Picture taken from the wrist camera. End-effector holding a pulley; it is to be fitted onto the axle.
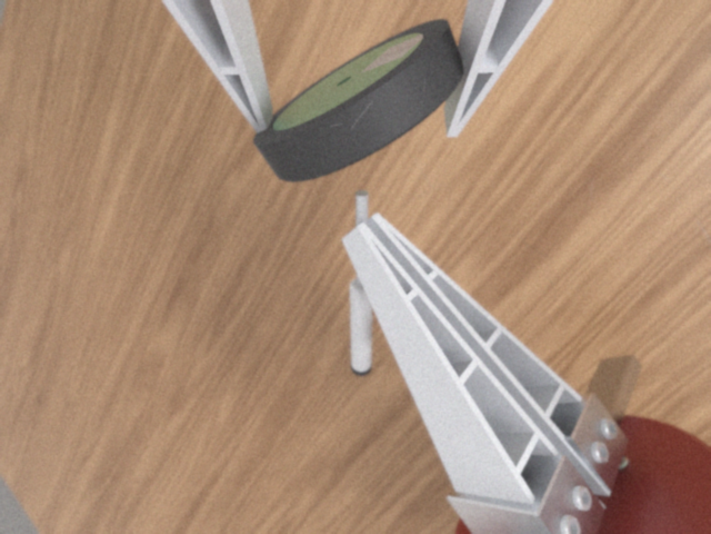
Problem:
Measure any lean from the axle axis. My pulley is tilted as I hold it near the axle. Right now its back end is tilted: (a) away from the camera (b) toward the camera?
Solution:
a
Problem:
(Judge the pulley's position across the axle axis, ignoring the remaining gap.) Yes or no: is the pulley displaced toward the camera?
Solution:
No
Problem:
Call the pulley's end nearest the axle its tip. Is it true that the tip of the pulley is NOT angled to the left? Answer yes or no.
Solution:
yes
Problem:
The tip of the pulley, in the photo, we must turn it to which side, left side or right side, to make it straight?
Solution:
left
